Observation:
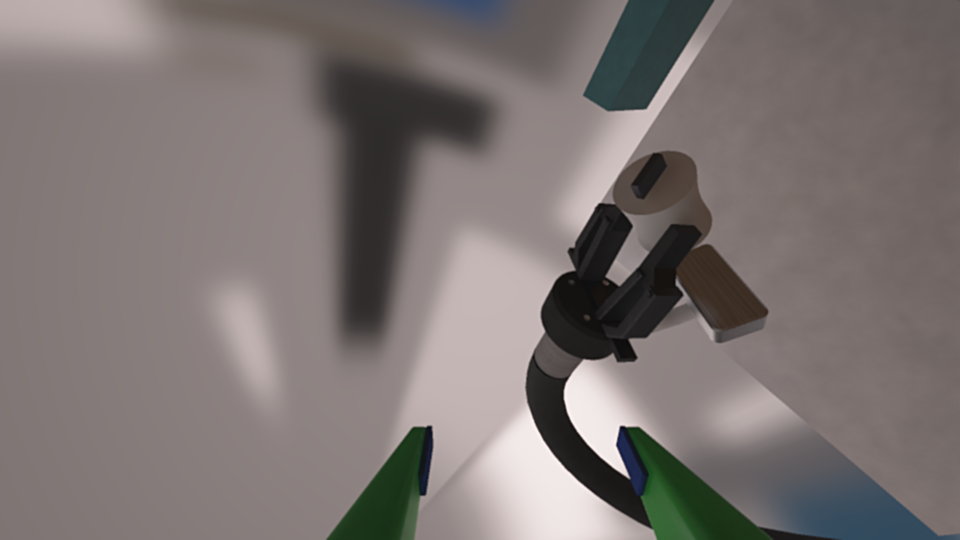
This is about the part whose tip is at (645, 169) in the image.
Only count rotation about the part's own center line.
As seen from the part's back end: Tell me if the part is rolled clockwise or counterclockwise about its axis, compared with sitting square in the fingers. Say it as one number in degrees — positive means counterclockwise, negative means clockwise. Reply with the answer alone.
-32
